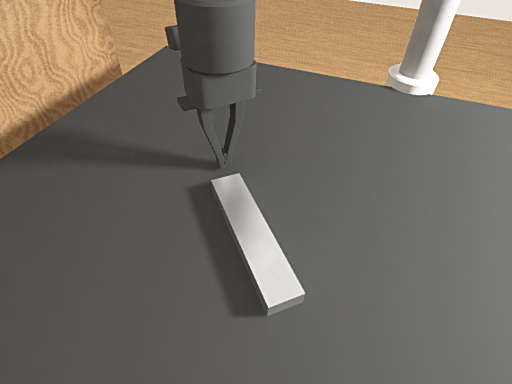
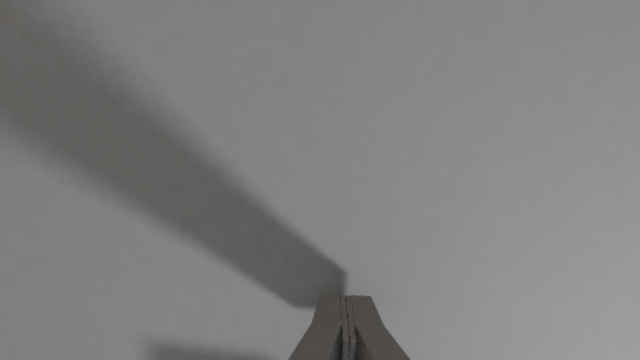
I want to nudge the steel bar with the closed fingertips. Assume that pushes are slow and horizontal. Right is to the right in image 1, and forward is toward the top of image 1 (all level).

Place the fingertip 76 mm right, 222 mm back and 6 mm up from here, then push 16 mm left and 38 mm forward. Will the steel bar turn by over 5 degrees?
No
